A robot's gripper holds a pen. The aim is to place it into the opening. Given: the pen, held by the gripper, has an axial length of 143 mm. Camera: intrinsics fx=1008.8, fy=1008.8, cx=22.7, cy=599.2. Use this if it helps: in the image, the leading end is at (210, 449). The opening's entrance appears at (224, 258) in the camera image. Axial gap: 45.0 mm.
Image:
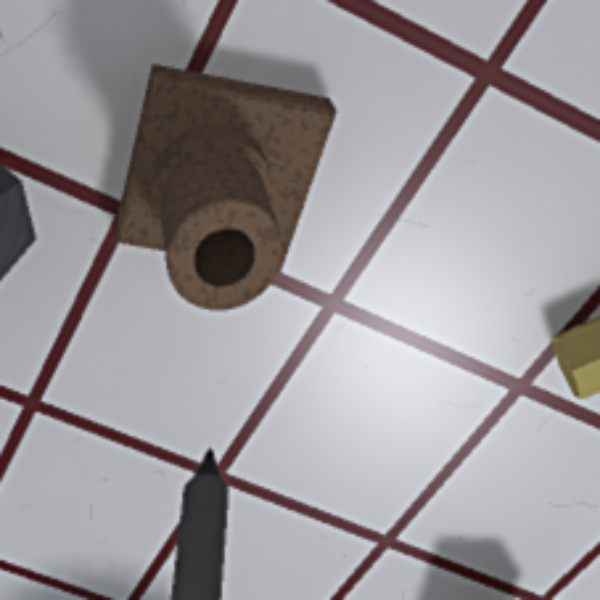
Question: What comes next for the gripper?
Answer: Swing the pen's back end 9° right and 6° toward the camera, pivoting on its leading end. Move the pen 8 mm right and 11 mm toward the camera. Then guide it straight in.
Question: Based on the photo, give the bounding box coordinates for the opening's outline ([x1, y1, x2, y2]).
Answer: [193, 228, 255, 286]
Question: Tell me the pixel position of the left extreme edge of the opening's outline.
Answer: (194, 265)
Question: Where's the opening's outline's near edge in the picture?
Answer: (219, 229)
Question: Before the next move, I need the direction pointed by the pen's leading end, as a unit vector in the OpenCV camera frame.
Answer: [0.18, -0.76, 0.63]
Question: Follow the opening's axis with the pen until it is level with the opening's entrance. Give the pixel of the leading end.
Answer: (191, 320)
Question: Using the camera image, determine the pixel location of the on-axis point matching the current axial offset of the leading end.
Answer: (251, 381)
